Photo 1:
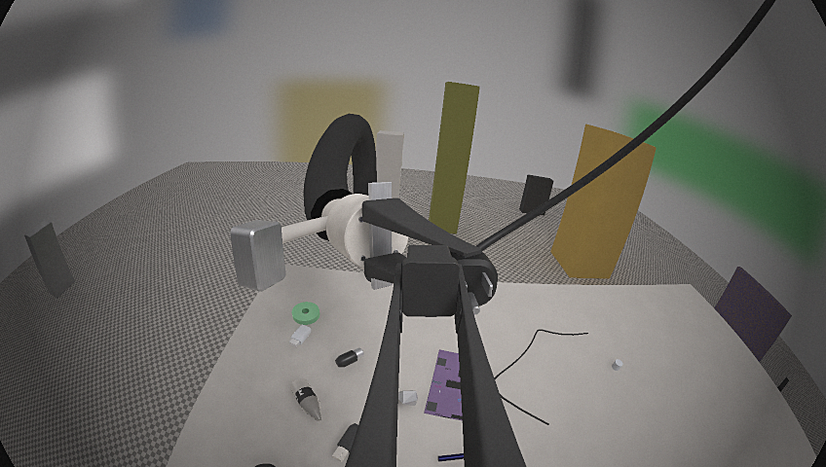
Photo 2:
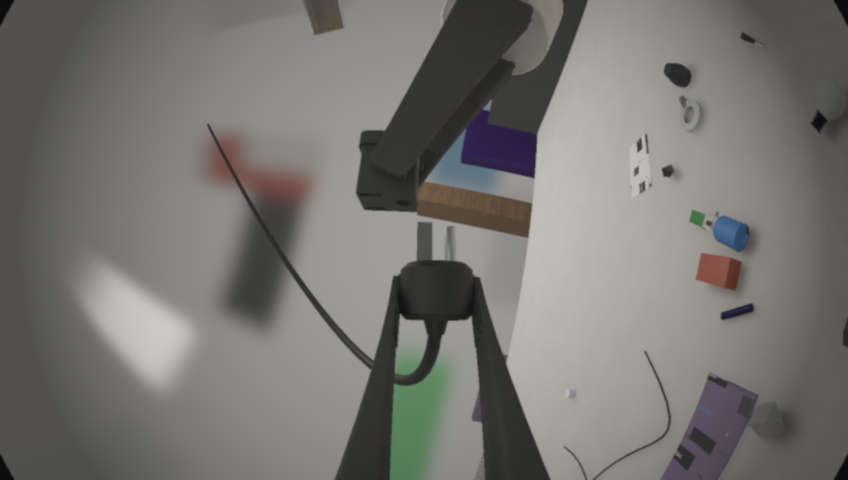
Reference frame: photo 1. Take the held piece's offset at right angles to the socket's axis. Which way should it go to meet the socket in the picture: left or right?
Left
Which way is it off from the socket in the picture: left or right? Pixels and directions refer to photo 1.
Right
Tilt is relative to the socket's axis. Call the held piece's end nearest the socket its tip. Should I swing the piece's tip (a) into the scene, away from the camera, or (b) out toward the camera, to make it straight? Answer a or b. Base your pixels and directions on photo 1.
a
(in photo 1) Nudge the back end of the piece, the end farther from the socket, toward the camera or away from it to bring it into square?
Toward the camera
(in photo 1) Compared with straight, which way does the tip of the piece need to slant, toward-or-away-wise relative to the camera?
Away from the camera
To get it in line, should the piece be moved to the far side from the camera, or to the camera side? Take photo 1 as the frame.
To the camera side, 25 mm.
